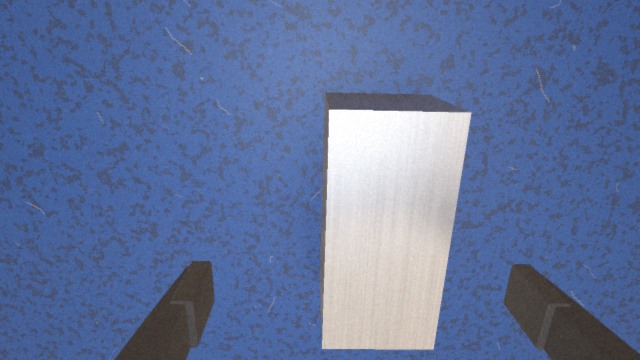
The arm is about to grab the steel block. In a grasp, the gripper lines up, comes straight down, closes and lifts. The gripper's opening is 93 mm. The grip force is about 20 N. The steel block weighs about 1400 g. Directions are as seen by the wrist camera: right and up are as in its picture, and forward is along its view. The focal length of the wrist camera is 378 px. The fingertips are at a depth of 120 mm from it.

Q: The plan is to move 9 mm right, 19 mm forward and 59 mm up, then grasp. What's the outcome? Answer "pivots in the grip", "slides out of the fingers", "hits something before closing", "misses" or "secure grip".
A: pivots in the grip

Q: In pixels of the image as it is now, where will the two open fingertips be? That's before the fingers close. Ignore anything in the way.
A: (252, 104) and (504, 110)

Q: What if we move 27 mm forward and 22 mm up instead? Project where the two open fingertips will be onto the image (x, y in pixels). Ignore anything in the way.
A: (233, 206) and (472, 210)

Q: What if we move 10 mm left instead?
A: (182, 281) and (476, 284)
